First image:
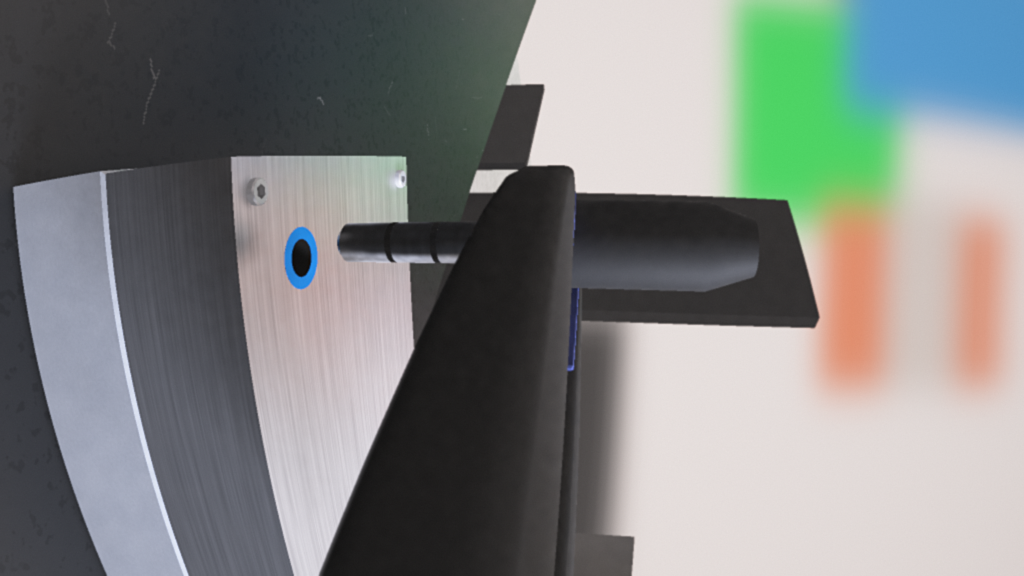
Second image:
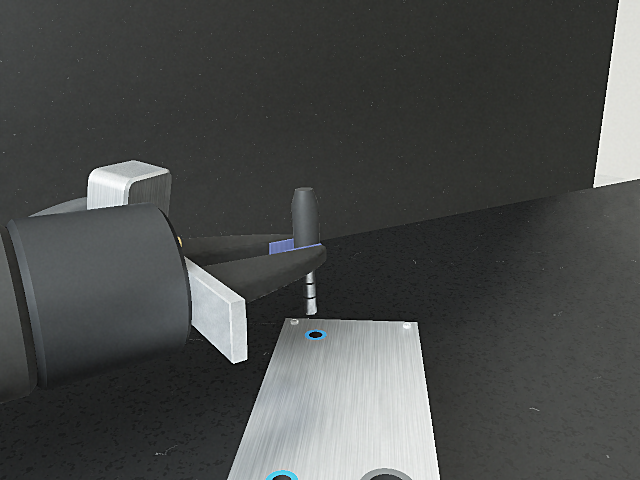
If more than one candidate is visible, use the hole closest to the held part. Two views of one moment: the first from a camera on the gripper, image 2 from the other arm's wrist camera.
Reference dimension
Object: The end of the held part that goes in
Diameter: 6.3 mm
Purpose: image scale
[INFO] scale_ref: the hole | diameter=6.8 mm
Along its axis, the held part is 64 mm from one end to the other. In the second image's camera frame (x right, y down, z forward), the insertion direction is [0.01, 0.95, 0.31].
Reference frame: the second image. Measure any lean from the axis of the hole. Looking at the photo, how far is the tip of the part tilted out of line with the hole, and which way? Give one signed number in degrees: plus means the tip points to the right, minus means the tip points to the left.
1.7°
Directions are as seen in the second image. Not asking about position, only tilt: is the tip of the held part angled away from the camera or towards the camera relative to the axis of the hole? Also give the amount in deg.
towards, 0.9°
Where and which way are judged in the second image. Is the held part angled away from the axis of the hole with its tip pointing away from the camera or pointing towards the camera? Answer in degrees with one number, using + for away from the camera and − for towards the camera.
-0.9
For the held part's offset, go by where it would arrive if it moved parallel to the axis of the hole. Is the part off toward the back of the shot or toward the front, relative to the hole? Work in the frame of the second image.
Toward the back
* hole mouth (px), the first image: (301, 258)
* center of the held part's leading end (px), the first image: (343, 242)
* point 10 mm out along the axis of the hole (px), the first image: (350, 258)
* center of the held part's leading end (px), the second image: (310, 313)
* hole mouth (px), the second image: (315, 334)
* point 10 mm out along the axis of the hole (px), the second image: (315, 316)
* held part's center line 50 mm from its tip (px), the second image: (305, 217)
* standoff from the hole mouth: 10.3 mm
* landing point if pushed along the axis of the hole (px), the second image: (311, 331)
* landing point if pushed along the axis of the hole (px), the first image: (292, 242)
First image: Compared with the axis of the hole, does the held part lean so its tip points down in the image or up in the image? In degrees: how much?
down, 0.4°
